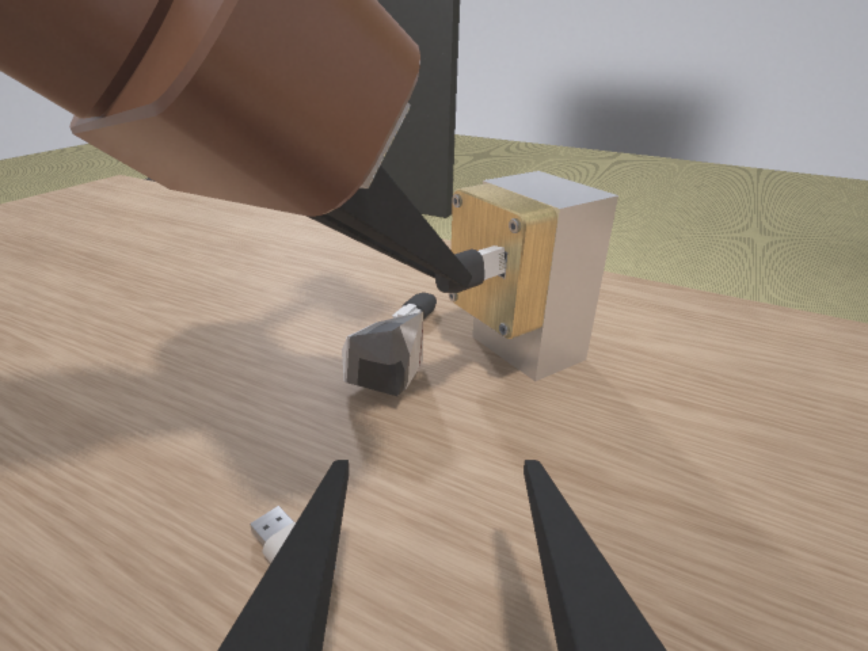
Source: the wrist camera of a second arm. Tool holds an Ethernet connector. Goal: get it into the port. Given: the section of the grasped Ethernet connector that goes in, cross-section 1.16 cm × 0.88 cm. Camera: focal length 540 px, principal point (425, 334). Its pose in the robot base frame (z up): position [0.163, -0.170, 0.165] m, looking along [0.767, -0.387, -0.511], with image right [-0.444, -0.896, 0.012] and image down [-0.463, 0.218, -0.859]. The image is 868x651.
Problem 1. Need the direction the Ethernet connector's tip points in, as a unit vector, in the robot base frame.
[0.21, -0.98, 0.00]
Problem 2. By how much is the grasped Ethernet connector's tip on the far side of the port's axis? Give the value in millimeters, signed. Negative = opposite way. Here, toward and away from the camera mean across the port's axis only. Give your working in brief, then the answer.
Tip at (500, 258), port at (500, 263)
Gap along the axis ≈ 0.5 mm
Pushed straight in, it lands at (500, 258)
Its miss has a component of 1.4 px to the near side
Scale that way ≈ 1.36 px/mm
Offset = 1.4 / 1.36 = 1.0 mm
=> -1.0
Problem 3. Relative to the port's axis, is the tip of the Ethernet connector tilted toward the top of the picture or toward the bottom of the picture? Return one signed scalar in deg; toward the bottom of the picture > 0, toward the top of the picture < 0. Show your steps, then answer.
Tip at (500, 258)
30 mm back along its center line: (450, 275)
If it were straight, that would be at (446, 273)
The difference has a component of 3.2 px toward the bottom of the picture
At about 2.33 px/mm, that's 3.2 / 2.33 = 1.4 mm
Its rear end leans asin(1.4 / 30) = 3° that way, so its tip points toward the top of the picture
=> -3
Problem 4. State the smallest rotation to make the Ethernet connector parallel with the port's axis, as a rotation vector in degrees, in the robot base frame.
[0, 0, -5]
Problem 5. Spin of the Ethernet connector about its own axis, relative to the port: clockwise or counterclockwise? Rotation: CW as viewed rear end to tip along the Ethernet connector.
Counterclockwise
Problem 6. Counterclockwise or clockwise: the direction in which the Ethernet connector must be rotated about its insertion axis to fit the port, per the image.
clockwise
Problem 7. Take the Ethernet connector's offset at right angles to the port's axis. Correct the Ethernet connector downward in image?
Yes
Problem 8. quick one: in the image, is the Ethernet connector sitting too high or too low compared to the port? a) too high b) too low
a
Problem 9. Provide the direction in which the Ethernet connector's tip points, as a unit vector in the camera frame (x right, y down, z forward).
[0.78, -0.31, 0.54]
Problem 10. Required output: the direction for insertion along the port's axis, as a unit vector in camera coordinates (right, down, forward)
[0.84, -0.27, 0.48]
